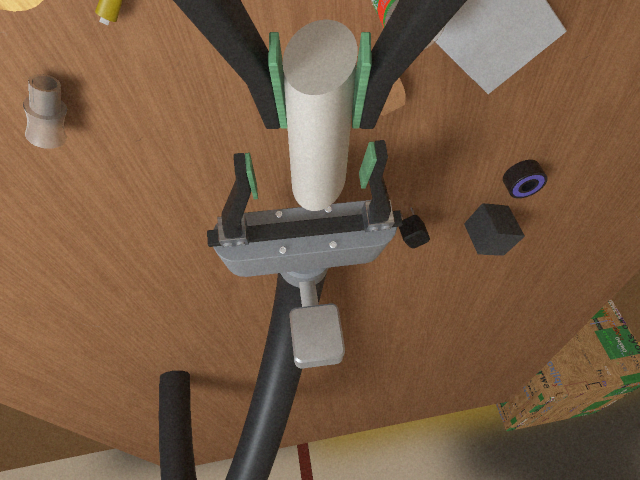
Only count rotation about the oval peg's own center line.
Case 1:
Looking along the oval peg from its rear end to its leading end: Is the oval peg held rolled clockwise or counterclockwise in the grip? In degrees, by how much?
11° clockwise
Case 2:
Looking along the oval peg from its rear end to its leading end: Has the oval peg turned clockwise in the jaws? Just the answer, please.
Yes
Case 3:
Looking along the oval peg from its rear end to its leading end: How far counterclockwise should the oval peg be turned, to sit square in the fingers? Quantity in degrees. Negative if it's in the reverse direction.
11
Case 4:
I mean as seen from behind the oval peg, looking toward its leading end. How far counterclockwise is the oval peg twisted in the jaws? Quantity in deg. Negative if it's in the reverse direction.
-11
